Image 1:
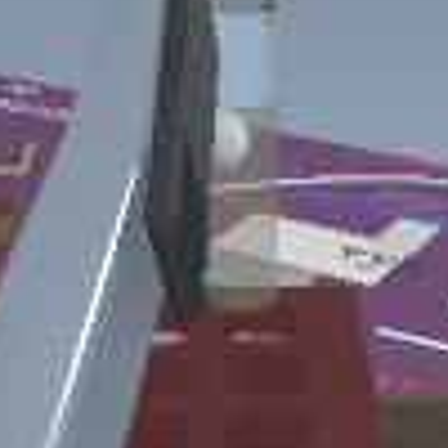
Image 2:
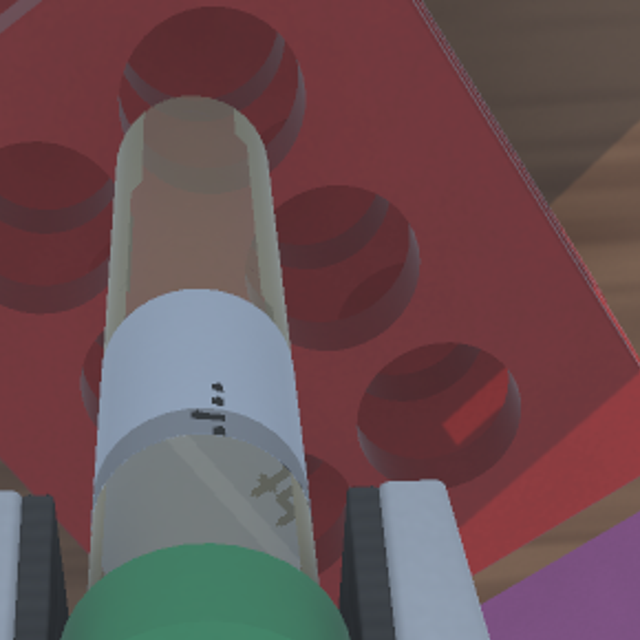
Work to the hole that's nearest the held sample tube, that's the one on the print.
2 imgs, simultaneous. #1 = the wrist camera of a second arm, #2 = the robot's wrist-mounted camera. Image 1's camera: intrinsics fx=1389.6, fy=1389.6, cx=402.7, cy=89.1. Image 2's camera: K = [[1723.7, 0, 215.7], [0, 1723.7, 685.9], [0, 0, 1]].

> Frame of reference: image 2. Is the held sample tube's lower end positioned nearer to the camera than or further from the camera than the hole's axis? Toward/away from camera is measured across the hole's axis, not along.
further

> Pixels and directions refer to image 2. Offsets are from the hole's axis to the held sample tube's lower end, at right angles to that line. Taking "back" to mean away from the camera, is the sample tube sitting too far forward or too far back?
too far back

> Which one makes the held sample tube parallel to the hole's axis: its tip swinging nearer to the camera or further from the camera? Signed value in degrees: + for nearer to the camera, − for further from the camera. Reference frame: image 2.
0

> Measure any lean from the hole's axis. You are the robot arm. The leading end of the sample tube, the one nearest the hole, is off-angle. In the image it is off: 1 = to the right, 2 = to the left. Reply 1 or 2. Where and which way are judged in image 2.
1

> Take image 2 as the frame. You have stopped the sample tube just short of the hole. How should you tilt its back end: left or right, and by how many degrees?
Right, 2°

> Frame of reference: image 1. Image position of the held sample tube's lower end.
[242, 299]

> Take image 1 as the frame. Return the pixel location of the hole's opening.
[262, 322]

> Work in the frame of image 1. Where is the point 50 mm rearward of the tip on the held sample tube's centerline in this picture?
[240, 73]

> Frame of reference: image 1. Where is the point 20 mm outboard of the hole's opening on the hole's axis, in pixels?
[265, 237]

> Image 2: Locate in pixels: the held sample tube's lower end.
[192, 168]

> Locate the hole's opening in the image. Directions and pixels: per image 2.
[212, 103]

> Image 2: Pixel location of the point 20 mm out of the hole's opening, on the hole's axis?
[224, 175]

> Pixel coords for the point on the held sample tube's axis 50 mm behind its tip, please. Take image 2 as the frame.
[198, 407]

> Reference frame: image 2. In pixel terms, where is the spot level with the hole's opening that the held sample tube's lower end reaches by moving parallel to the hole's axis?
[189, 145]

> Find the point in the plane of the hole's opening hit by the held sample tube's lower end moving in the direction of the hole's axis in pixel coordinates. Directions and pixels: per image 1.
[241, 326]
